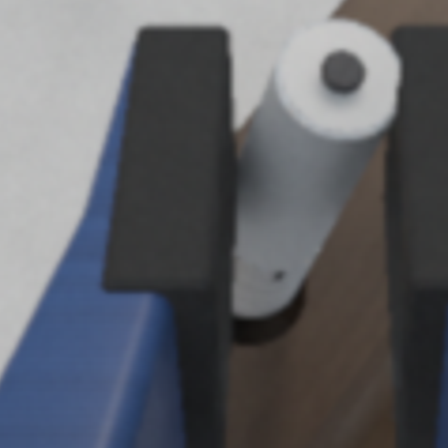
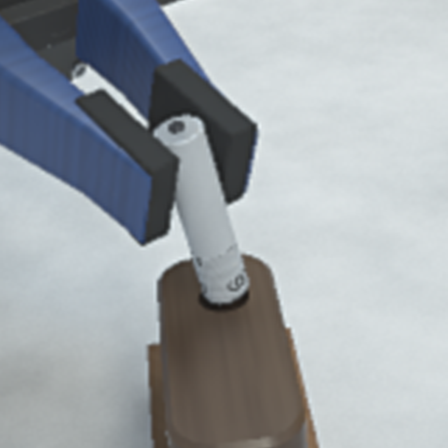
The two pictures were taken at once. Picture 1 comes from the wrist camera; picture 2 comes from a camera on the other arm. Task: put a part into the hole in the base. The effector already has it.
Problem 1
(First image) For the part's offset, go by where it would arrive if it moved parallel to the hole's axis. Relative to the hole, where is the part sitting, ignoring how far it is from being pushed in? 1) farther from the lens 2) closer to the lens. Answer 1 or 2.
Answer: 1

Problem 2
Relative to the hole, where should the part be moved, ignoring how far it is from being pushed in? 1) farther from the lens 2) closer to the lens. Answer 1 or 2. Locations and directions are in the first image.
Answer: 2

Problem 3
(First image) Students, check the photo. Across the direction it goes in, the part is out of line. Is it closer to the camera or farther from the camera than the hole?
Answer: Farther

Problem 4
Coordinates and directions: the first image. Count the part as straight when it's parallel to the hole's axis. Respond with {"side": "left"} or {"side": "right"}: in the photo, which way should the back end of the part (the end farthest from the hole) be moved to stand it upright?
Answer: {"side": "left"}

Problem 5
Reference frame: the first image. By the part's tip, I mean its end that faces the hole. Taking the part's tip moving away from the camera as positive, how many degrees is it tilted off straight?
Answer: 2°

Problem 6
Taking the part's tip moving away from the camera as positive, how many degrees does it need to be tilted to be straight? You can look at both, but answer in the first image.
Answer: -2°
